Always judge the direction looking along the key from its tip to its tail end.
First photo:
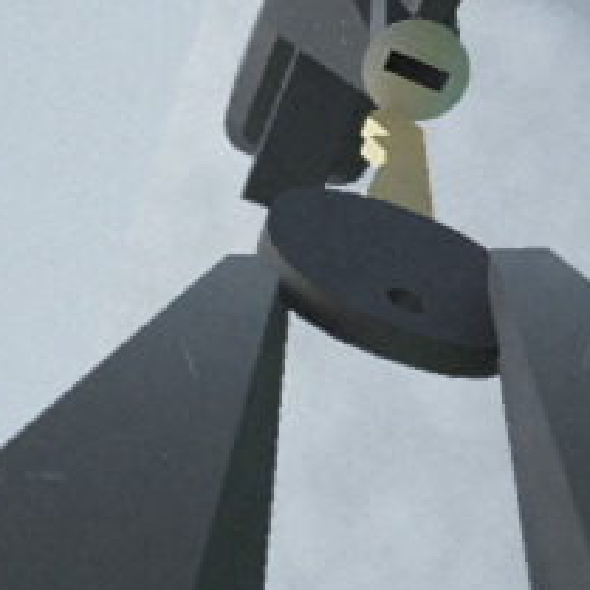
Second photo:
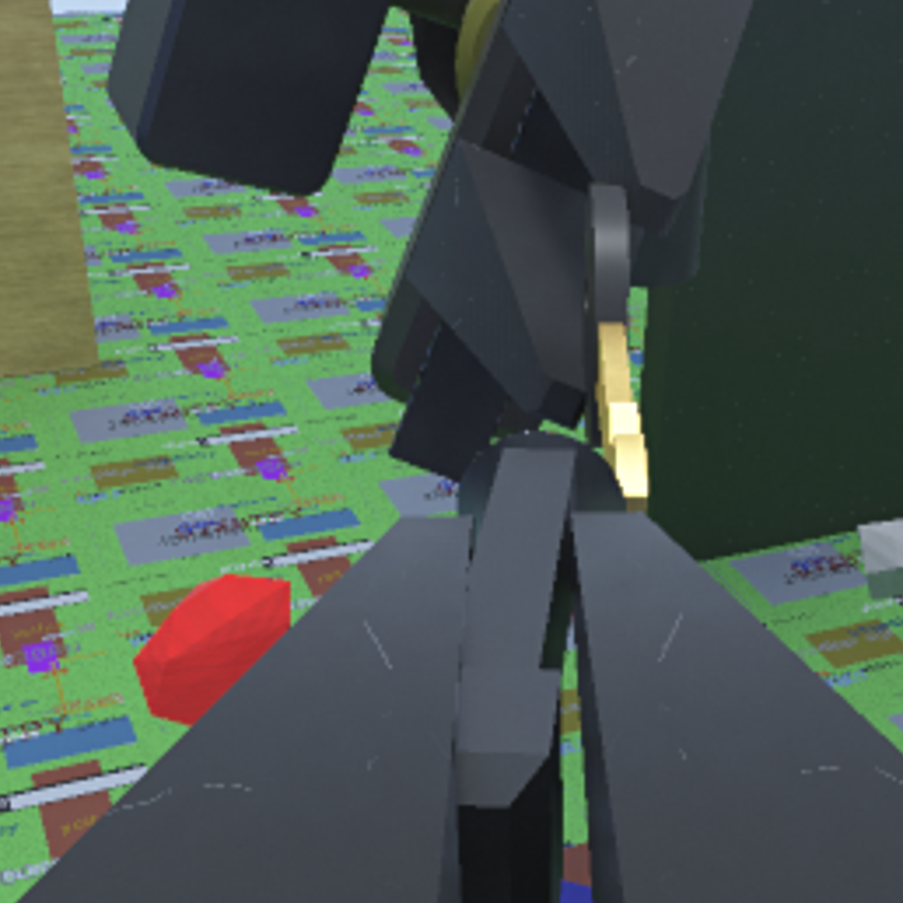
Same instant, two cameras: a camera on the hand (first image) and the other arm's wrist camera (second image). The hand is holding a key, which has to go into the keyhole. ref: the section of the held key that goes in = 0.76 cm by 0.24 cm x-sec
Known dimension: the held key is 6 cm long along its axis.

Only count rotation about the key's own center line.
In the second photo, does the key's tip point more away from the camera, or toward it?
toward
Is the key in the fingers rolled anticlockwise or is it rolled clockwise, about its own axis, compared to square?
anticlockwise
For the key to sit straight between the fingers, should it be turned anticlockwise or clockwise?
clockwise
